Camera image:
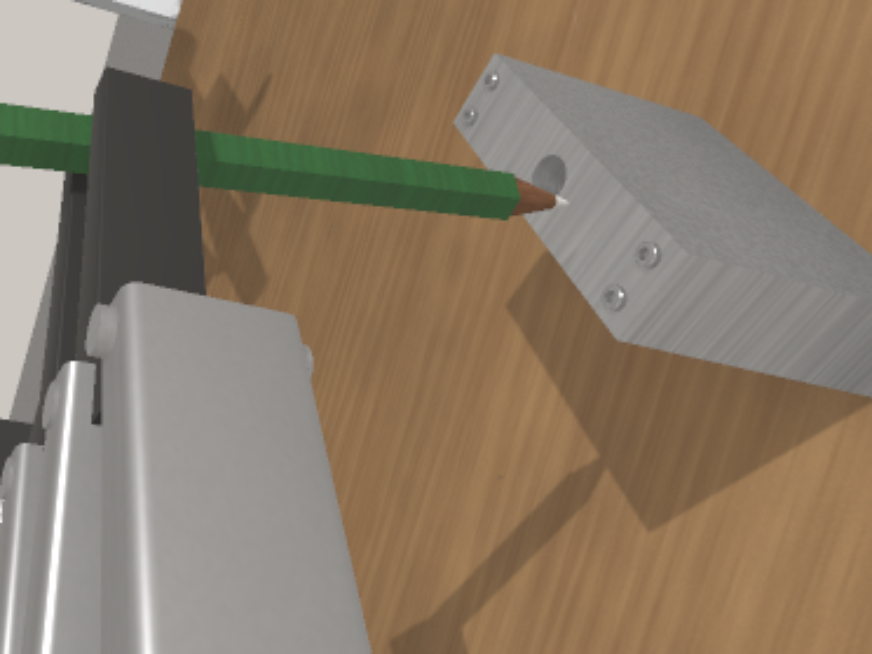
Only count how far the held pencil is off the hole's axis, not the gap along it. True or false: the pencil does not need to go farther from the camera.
False
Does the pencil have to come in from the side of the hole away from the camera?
No
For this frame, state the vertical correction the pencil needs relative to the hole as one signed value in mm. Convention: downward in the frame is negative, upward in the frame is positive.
+3.9 mm
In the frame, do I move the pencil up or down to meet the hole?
up
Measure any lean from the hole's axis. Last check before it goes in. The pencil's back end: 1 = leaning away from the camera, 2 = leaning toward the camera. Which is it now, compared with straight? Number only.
2
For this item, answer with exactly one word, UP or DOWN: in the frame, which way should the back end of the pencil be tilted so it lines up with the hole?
UP
